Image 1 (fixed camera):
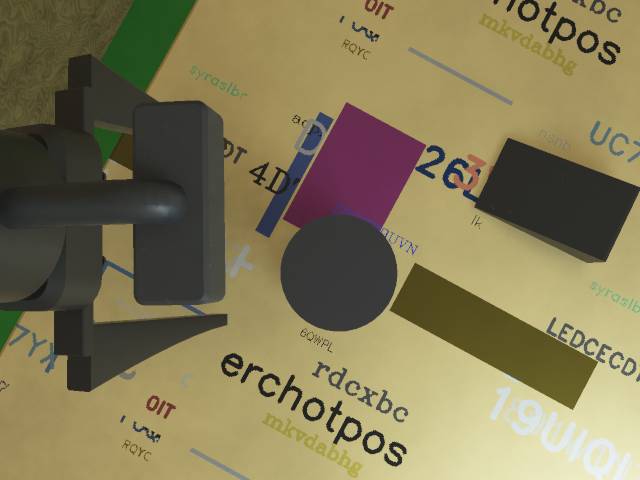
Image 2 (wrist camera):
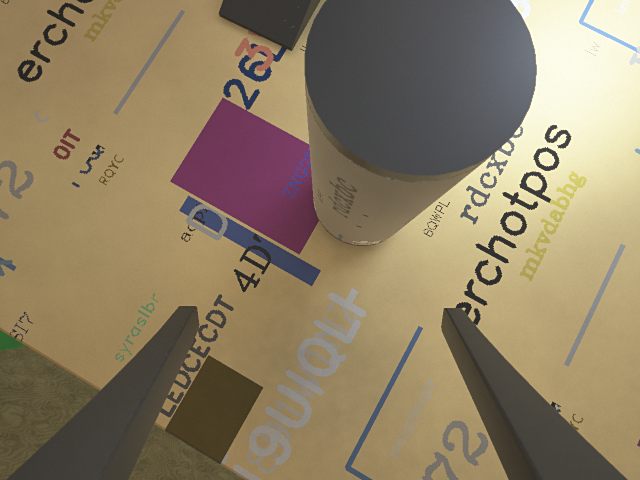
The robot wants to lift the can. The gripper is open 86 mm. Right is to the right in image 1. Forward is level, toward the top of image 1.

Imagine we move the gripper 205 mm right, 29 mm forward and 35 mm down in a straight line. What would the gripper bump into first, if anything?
The can
